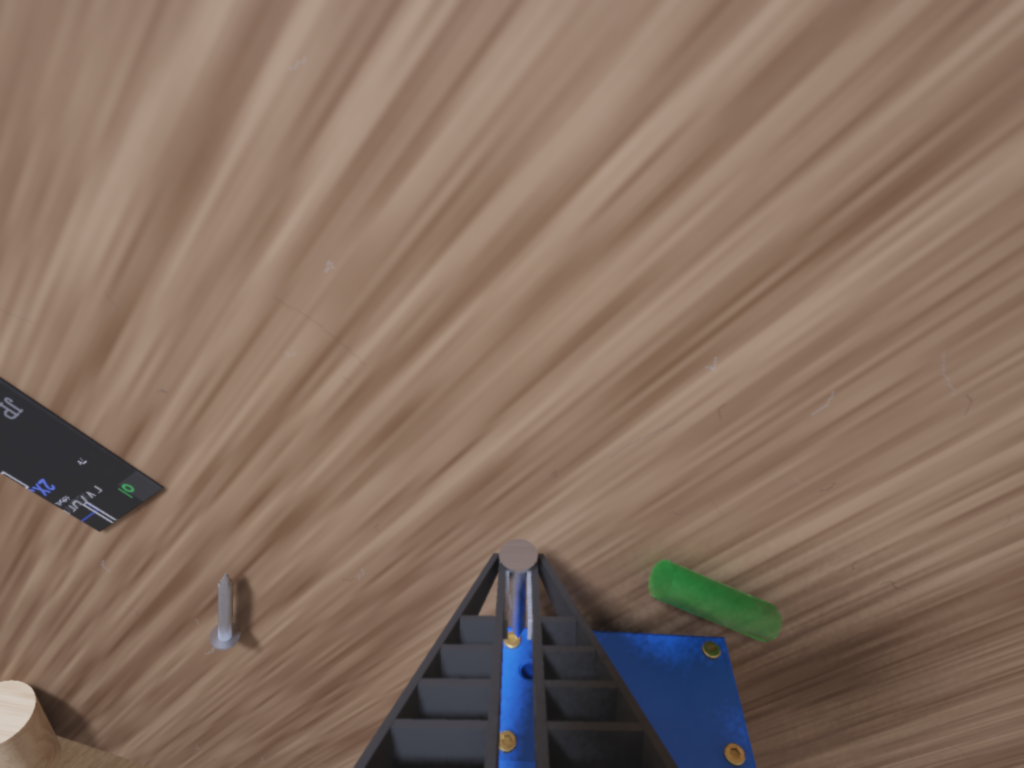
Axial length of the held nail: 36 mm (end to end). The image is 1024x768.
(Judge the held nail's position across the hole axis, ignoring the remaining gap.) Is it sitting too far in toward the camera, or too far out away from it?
Too far out away from it
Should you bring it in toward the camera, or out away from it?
In toward the camera
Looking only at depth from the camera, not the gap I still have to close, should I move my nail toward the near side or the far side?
Toward the near side.
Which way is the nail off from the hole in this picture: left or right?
left
